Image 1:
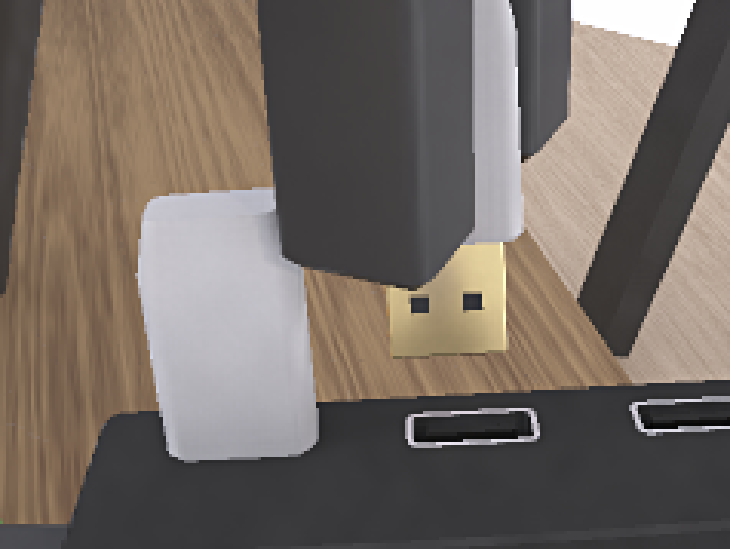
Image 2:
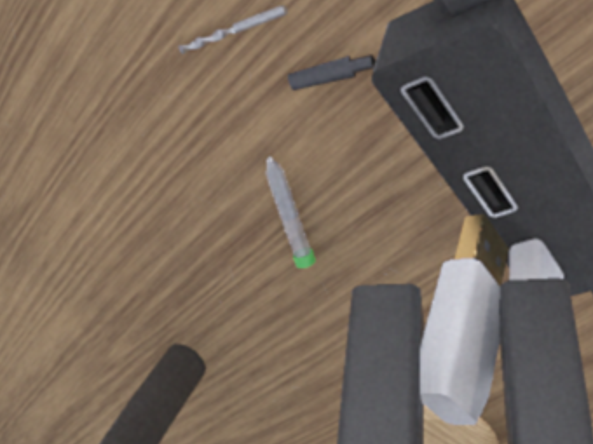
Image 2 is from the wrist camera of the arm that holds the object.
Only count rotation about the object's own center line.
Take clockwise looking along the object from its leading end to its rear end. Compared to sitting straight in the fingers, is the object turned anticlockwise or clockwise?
Clockwise
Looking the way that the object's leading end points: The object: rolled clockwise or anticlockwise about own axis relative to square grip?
Anticlockwise
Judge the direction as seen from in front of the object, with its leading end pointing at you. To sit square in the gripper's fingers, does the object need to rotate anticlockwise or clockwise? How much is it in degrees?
Anticlockwise, 27°
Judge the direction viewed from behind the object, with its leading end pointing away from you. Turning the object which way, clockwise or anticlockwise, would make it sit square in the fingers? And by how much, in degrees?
Clockwise, 27°
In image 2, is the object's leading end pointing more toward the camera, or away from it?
Away
